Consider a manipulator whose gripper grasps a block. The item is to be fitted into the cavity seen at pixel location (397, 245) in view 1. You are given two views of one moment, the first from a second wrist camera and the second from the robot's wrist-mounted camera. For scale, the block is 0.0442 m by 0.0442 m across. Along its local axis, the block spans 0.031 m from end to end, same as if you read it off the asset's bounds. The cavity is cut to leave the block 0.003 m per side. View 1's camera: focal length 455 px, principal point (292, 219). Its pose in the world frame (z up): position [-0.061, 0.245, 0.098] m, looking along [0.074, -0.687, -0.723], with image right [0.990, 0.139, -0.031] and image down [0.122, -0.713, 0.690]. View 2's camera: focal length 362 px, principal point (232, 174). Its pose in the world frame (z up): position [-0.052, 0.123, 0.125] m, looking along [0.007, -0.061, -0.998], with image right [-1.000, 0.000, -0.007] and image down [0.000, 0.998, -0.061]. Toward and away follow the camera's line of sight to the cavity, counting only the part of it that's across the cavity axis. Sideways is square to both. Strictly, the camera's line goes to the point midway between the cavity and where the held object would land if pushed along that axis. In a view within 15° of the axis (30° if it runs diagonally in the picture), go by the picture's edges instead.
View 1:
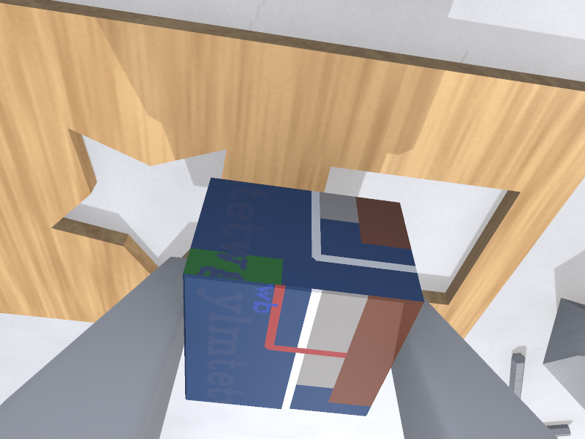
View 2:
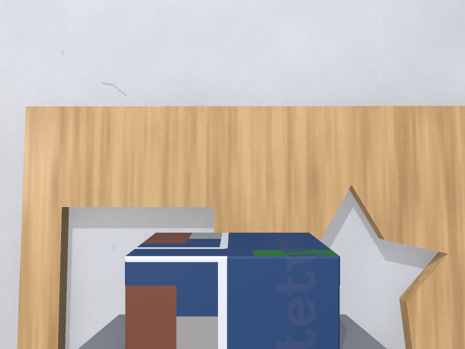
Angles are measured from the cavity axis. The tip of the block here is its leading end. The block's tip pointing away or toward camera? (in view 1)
away
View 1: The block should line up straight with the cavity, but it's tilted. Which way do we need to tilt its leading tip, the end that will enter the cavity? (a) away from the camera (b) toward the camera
b
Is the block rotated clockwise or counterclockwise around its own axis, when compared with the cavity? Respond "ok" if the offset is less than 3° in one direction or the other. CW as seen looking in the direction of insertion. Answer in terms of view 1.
ok
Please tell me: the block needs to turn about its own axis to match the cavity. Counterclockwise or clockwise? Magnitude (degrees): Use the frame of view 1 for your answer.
0°
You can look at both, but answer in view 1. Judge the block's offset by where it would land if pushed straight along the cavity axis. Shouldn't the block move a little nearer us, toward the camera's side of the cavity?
No
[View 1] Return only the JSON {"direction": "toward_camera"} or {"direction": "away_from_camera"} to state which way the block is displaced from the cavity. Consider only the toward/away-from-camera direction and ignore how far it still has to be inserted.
{"direction": "toward_camera"}
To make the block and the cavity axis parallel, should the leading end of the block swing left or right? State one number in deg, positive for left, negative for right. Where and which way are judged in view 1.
-1
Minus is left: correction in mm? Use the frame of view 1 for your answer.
29.0 mm
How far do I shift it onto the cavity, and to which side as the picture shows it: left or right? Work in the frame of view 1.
29.0 mm to the right
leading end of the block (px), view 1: (293, 256)
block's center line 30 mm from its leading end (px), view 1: (289, 356)
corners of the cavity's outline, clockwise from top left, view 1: (330, 166), (520, 191), (448, 305), (300, 288)
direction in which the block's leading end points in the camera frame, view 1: [0.03, -0.64, 0.77]
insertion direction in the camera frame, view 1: [0.03, -0.69, 0.72]
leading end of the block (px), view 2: (232, 308)
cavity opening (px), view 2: (136, 284)
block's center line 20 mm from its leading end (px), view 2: (232, 340)
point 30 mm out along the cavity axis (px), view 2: (103, 314)
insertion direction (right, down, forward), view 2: [0.01, 0.06, 1.00]
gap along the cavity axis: 12.4 mm
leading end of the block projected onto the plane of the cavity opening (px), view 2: (232, 297)
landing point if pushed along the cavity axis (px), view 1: (294, 223)
